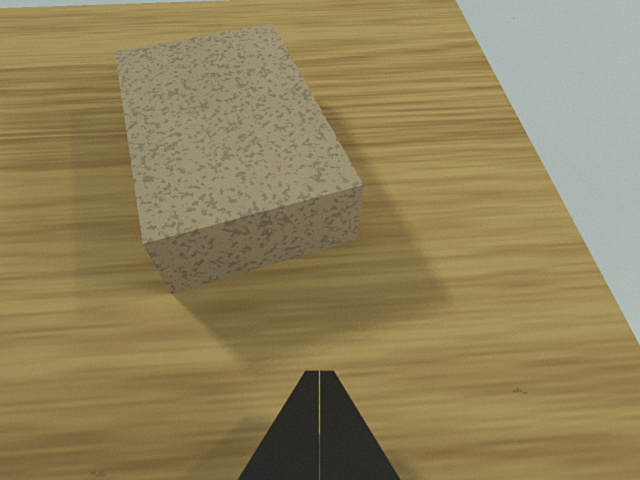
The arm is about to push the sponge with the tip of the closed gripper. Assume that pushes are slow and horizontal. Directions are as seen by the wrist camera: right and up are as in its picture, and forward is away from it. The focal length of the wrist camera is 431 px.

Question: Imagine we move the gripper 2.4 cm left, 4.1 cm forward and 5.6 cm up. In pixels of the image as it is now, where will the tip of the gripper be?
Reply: (252, 204)

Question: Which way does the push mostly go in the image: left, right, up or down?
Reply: up

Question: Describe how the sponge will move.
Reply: It slides along with almost no turn.
